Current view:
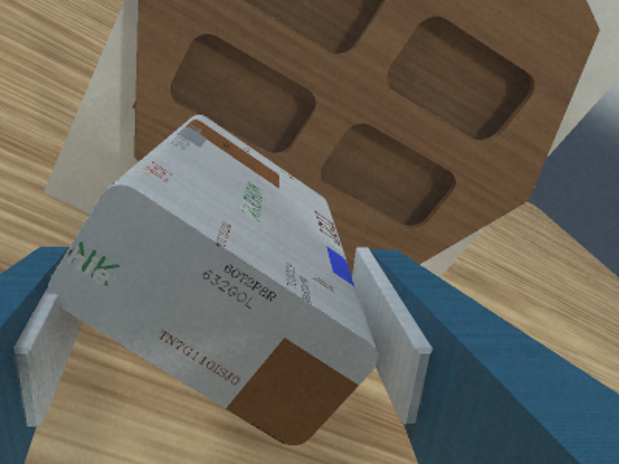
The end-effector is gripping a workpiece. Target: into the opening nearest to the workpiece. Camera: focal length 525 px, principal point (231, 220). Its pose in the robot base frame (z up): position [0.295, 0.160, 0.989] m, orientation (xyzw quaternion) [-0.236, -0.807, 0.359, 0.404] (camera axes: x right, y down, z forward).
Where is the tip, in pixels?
(243, 189)
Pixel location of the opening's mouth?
(243, 97)
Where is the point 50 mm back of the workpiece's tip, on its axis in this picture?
(226, 264)
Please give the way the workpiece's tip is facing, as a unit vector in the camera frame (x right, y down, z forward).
[0.08, -0.31, 0.95]
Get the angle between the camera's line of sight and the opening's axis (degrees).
14.5°
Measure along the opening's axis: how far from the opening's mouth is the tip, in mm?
Can't tell exactly from nearly end-on: probably 49 to 69 mm. A look from the side would help.
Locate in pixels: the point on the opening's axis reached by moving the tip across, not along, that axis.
(243, 161)
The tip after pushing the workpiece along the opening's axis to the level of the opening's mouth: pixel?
(243, 118)
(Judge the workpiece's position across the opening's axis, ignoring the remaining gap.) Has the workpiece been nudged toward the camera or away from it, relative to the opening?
Away from it
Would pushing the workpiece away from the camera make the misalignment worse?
Yes
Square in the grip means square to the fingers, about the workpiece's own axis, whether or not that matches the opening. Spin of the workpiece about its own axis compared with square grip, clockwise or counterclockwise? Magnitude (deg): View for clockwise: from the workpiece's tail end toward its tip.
Clockwise, 32.3°
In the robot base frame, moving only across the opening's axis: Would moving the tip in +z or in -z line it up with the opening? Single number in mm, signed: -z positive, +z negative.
-7
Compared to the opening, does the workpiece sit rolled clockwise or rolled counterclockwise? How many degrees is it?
Clockwise, 4.4°
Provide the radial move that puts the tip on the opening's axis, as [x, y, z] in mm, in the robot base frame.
[2.3, -2.9, 6.6]
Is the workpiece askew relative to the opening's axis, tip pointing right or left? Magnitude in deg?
Right, 3.3°
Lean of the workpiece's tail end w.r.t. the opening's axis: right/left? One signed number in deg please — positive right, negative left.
-3.3
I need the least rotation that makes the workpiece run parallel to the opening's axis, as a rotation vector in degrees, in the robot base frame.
[-4, 5, 7]
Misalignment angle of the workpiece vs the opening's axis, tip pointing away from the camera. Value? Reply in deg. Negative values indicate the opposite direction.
9.4
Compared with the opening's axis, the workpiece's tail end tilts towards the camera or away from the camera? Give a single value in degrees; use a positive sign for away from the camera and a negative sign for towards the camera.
-9.4
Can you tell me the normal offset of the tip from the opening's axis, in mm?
8 mm
